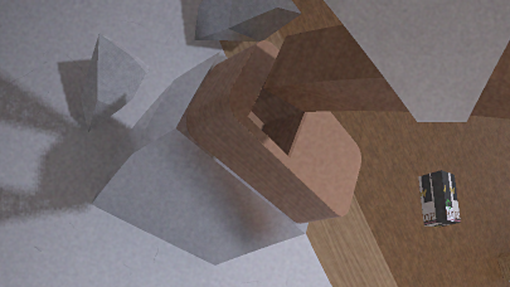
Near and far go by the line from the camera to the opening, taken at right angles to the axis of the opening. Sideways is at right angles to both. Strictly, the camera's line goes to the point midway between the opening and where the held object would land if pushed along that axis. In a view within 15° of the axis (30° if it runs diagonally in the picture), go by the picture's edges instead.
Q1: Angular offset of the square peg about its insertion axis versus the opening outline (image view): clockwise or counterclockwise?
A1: counterclockwise
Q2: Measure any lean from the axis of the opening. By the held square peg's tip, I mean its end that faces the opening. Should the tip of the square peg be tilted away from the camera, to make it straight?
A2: No
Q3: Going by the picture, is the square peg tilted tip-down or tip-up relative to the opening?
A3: tip-up
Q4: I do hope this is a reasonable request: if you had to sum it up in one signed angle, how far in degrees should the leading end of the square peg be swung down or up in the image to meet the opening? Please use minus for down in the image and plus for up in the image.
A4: -10.1°
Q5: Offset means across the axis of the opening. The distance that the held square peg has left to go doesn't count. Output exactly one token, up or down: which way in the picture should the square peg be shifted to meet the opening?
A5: down
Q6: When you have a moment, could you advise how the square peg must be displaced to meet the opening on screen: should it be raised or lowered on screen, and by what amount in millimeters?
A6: Lowered, 14.8 mm
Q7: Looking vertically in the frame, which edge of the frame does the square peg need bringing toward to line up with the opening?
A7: The bottom edge
